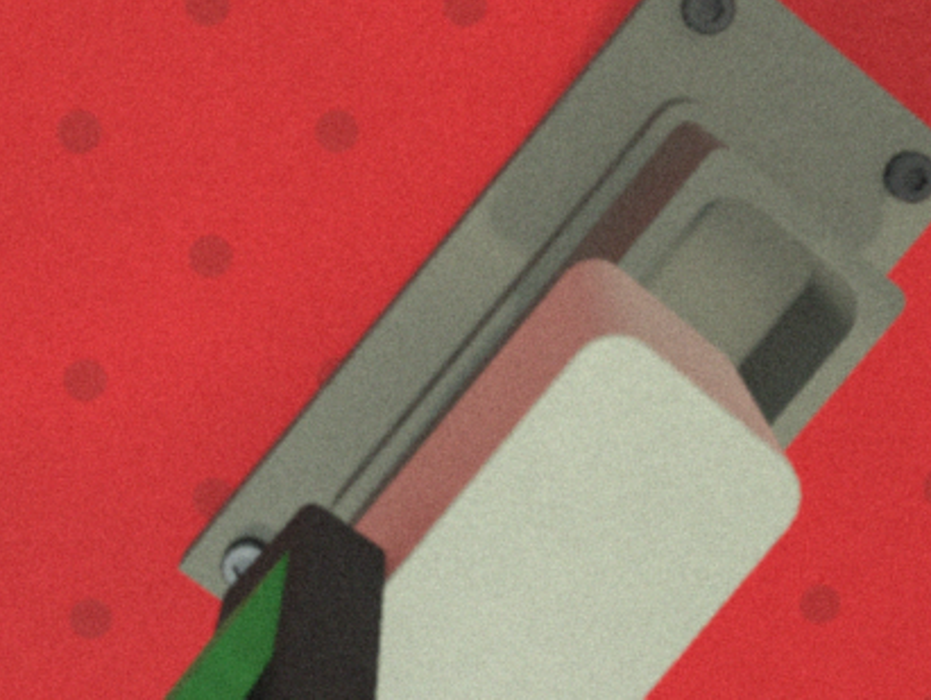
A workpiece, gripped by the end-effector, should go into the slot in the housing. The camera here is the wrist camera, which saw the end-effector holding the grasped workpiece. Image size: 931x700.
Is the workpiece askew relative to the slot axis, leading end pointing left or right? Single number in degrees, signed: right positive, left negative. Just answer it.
4

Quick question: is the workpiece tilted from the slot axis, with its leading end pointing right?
yes

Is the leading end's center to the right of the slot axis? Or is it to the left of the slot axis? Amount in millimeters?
14.4 mm left

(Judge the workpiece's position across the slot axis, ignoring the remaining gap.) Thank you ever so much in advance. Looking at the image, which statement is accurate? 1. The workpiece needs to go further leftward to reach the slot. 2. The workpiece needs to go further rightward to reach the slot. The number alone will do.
2

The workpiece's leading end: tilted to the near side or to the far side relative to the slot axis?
far side

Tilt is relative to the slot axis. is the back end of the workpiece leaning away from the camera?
no

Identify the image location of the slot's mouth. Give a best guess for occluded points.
(621, 453)

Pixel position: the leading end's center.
(476, 543)

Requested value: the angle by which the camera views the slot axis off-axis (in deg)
26

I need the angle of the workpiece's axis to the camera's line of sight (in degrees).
23

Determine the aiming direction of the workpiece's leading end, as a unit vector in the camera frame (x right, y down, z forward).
[0.04, -0.01, 1.00]

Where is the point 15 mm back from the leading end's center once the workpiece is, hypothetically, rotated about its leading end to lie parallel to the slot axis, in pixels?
(487, 651)

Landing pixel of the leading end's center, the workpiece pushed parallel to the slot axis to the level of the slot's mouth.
(468, 465)
